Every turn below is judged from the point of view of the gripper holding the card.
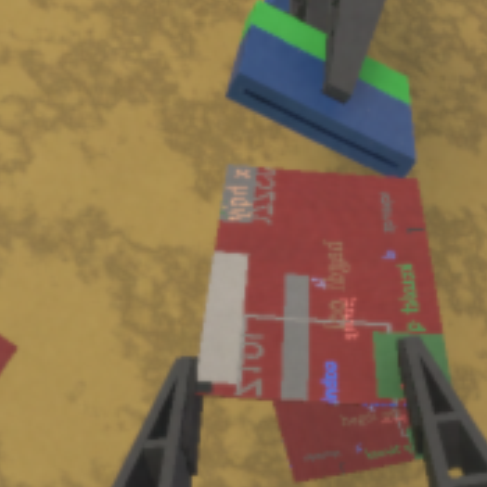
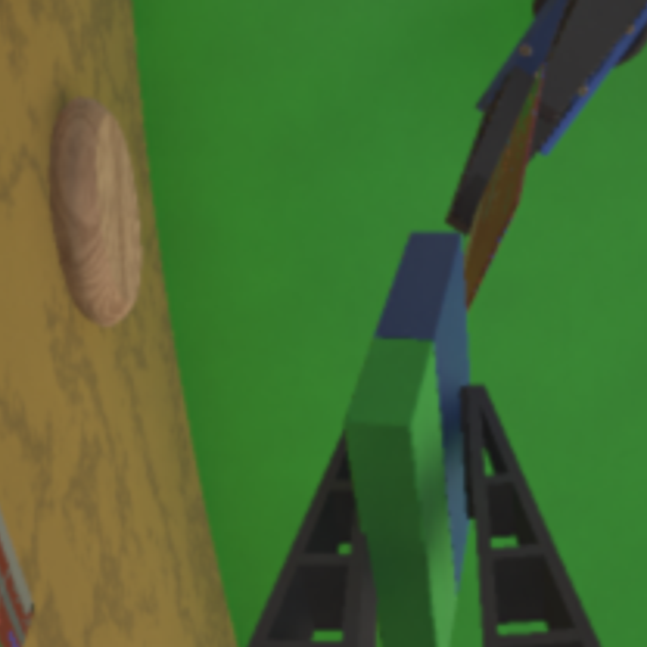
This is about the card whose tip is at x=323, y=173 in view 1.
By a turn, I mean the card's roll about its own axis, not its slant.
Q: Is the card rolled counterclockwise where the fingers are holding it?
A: No
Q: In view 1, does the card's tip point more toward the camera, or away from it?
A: Away
